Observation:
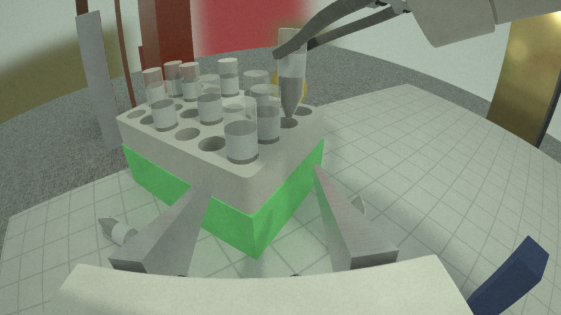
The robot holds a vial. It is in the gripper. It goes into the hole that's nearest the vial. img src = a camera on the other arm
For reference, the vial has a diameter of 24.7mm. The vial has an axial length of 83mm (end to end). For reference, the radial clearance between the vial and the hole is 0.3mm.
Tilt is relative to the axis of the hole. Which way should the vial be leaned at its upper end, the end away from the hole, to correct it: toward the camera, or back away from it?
Toward the camera
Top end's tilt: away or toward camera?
away
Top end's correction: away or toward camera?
toward
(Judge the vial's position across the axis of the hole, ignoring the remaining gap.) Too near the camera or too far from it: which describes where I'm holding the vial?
Too near the camera.
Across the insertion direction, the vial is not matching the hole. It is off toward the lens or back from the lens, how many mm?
Toward the lens, 7.6 mm.
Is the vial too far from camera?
No
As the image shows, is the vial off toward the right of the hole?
Yes
